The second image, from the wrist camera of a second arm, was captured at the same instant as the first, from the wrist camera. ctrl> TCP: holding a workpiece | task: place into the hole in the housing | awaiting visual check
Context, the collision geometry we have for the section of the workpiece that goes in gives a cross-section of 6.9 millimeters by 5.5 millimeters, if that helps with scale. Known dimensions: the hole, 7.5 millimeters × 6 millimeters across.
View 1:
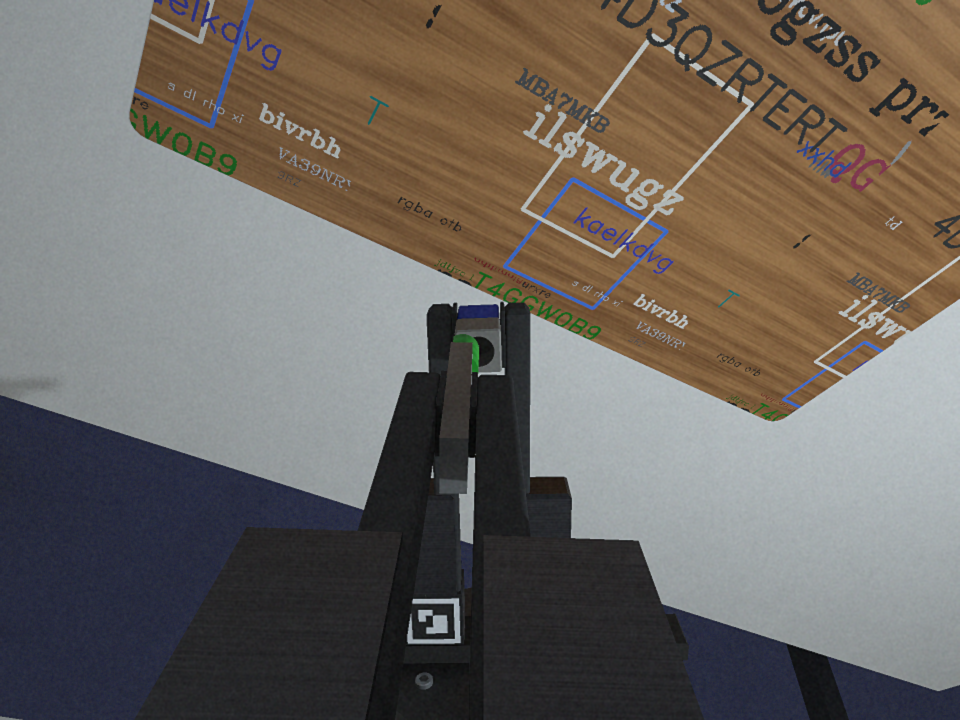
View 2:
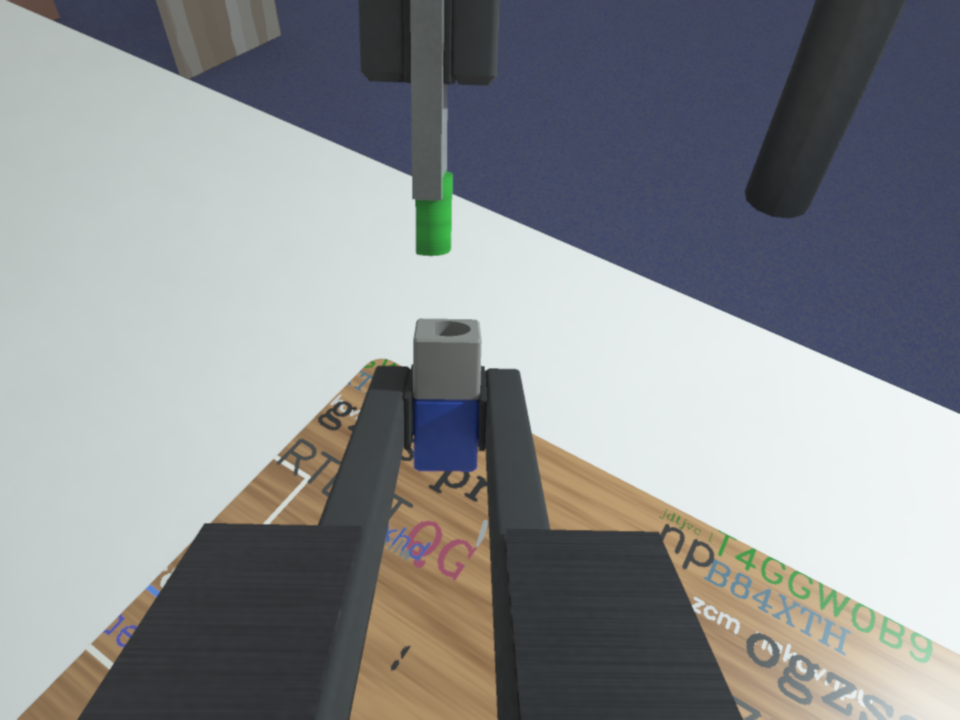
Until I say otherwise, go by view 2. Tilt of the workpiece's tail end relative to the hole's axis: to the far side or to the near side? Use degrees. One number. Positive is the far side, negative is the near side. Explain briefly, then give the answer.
If it were straight, the workpiece would be seen about 77° from end-on
It's seen about 74° from end-on
Its tail end leans 77 - 74 = 3° to the near side, so its tip points to the far side
Final answer: -3

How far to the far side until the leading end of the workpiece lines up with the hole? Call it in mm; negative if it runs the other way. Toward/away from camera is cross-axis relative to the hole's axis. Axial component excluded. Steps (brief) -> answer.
View 2: tip at (429, 250), hole at (447, 328)
View 1: tip at (462, 348), hole at (478, 351)
Let g be the gap along the axis, d the offset away from view 2's camera, and s the offset to the right in view 2
s ≈ -3.0 mm
In view 2 it looks 12.6 mm out along the axis: 0.94 g + 0.33 d = 12.6
In view 1 it looks -0.6 mm out along the axis: 0.32 g - 0.95 d - 0.08 s = -0.6
Solving: g = 11.7 mm, d = 4.8 mm
Final answer: -4.8

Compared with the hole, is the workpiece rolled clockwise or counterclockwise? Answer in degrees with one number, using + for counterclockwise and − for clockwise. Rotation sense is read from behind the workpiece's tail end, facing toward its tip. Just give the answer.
-4
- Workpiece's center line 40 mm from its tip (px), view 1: (455, 441)
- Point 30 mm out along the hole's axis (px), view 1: (477, 401)
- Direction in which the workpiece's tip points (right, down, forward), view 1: [0.01, -0.39, 0.92]
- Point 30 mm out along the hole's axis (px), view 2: (450, 132)
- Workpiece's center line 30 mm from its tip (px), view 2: (430, 45)
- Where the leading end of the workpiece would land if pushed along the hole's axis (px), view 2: (429, 318)
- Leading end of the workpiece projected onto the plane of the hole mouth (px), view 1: (464, 332)

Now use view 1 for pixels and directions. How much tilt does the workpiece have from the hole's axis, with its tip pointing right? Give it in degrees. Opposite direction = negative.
0
